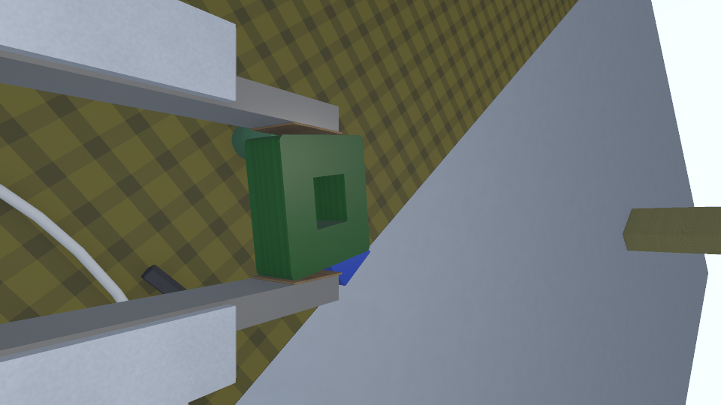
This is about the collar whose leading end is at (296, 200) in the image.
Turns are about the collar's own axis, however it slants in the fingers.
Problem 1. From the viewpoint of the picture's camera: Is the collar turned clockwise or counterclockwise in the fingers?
counterclockwise
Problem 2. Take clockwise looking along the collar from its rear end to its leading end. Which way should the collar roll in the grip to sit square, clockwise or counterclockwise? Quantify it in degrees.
clockwise, 7°
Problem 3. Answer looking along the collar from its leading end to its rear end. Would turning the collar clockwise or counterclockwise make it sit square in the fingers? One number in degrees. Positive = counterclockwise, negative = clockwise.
+7
